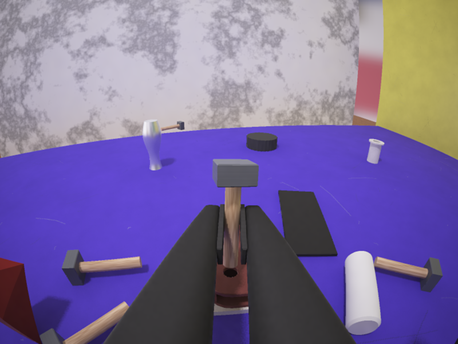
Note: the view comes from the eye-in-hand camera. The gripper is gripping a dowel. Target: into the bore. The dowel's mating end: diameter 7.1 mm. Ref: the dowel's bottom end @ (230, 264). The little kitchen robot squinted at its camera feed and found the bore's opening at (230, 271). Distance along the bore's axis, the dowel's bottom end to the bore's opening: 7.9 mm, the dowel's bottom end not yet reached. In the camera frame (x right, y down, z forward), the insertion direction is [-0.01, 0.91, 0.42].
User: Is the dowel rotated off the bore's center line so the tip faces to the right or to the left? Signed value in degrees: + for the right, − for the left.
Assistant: -1
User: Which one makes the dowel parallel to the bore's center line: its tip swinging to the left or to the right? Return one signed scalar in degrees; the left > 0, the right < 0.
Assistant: -1
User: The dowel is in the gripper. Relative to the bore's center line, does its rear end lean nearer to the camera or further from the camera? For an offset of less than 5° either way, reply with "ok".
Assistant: further
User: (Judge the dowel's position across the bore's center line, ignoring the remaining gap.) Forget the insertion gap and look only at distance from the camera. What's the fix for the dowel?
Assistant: Move it away from the camera.
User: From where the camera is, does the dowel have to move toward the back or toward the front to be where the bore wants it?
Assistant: back
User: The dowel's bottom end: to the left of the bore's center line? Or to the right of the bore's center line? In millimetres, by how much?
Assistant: 0.2 mm left
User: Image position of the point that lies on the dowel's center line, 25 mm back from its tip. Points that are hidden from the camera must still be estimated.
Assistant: (232, 217)
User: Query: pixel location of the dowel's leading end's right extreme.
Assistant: (237, 264)
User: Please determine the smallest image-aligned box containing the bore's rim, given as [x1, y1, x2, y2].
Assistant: [223, 266, 238, 277]
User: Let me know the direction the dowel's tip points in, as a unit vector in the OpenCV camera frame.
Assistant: [-0.03, 0.98, 0.18]
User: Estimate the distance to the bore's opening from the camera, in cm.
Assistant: 12.0 cm
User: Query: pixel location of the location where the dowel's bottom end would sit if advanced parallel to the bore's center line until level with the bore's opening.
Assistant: (230, 274)
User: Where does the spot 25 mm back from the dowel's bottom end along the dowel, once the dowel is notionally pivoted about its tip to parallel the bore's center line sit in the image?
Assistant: (230, 225)
